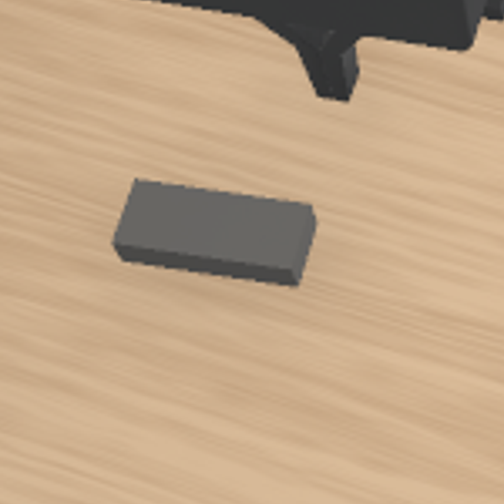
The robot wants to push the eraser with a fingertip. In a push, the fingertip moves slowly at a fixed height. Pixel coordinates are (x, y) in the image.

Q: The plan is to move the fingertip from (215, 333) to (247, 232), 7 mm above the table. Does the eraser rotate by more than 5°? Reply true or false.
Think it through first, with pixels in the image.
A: In the image, it goes mostly up.
The center of mass is at (216, 232).
The push's line passes right of the center of mass.
Pushing up, right of the center of mass, turns it counterclockwise.
Answer: true
